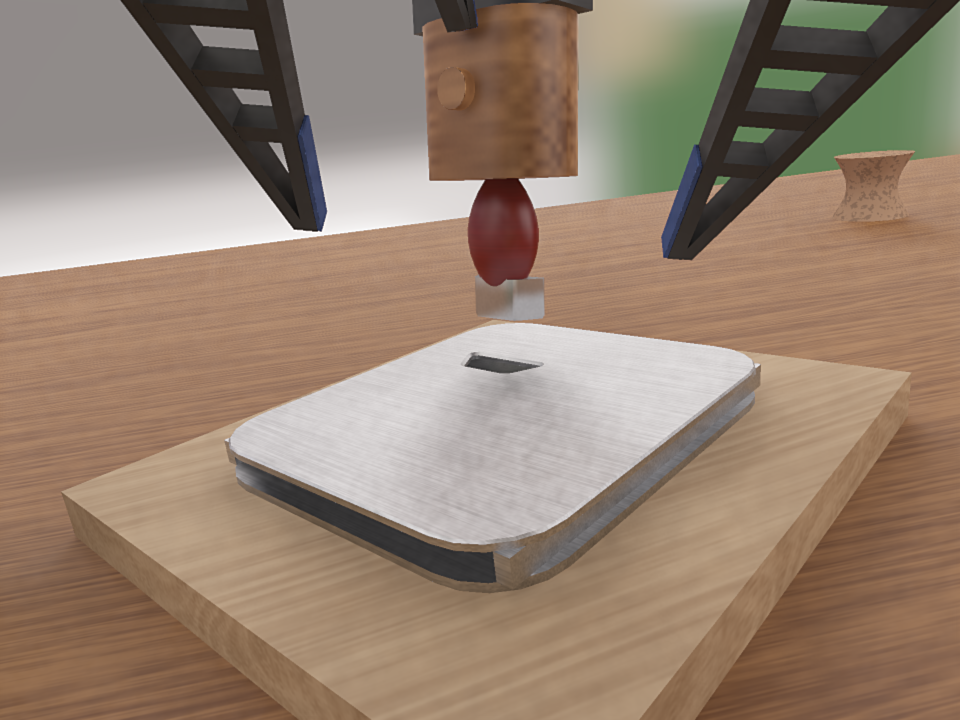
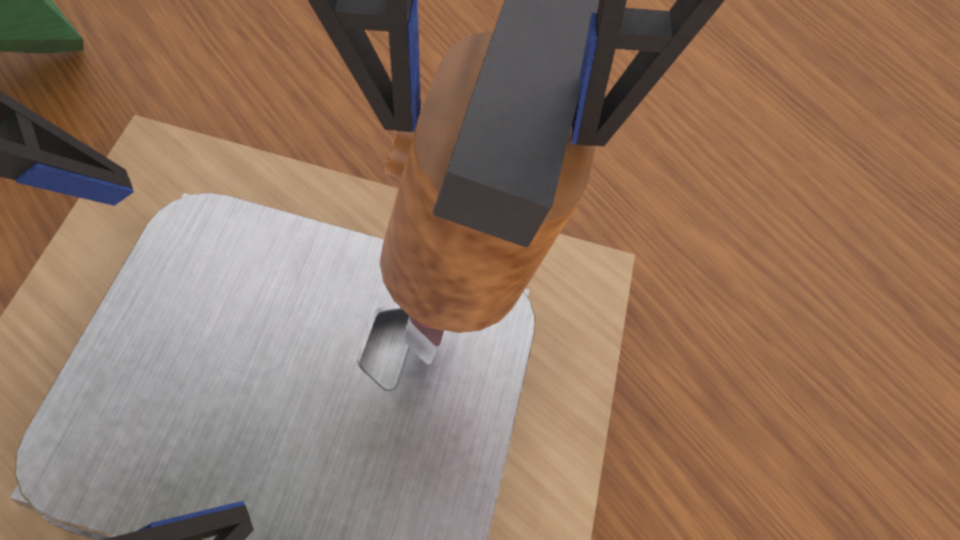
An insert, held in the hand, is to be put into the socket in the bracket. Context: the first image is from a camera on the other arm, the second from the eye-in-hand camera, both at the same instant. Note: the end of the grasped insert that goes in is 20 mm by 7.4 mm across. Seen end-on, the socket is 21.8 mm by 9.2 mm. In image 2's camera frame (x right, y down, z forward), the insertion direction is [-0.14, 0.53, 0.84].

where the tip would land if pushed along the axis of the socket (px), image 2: (421, 341)
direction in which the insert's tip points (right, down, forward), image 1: [0.03, 0.97, 0.23]
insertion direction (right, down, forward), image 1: [0.11, 0.95, 0.31]
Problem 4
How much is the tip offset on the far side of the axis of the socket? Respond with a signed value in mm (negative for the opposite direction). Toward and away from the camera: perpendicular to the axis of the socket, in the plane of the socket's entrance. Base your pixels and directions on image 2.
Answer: 1.1
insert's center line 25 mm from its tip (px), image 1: (502, 212)
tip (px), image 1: (504, 316)
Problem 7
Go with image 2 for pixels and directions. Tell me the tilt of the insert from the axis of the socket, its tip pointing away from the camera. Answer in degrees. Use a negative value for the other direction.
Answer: 1
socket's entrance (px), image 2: (388, 341)
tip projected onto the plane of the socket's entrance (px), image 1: (507, 353)
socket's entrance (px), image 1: (496, 363)
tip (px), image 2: (425, 321)
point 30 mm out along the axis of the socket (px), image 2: (395, 270)
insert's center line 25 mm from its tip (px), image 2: (450, 263)
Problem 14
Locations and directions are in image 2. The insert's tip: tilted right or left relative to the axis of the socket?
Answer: left
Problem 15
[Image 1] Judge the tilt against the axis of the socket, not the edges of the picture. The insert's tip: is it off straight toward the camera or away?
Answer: Toward, by 5°.
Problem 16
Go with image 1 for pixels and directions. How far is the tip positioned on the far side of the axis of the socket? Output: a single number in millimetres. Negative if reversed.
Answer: 6.9
